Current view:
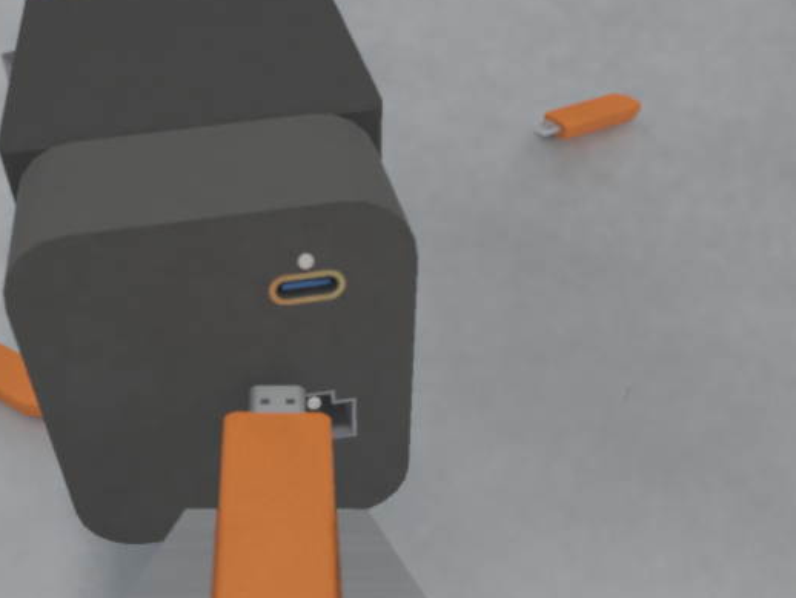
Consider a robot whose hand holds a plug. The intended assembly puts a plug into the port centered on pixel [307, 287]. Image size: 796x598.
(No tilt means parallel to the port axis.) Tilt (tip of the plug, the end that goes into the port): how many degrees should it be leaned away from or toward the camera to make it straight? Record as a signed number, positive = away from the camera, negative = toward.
5°
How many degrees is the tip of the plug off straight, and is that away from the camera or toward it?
5°, toward the camera
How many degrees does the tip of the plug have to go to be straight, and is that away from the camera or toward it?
5°, away from the camera
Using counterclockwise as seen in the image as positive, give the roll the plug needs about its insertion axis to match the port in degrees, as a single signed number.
4
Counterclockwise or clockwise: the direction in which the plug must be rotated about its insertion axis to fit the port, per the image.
counterclockwise
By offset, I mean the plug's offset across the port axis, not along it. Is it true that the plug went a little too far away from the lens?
Yes
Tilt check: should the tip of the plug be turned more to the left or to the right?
left
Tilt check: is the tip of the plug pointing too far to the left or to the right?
right
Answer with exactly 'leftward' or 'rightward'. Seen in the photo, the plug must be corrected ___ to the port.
rightward
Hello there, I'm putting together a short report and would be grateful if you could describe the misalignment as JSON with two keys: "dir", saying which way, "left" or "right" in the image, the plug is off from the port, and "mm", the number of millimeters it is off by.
{"dir": "left", "mm": 7.4}
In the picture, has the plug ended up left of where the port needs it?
Yes
